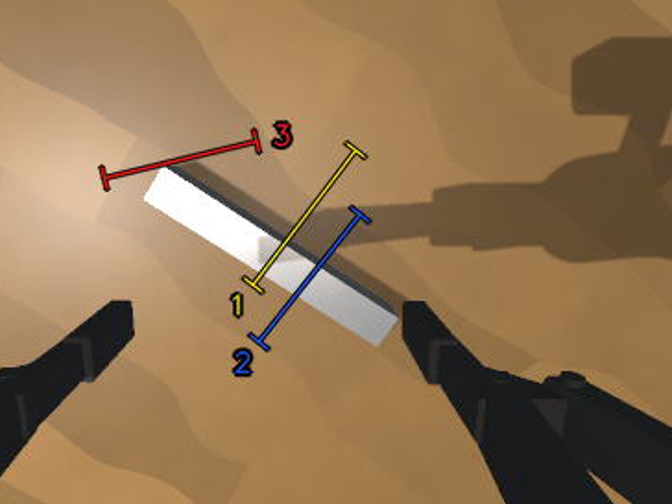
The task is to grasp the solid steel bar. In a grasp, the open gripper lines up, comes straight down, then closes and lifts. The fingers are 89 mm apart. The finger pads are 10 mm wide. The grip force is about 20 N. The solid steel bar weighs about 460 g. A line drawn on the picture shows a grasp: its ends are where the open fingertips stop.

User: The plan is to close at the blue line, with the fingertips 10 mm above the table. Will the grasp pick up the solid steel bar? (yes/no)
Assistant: yes
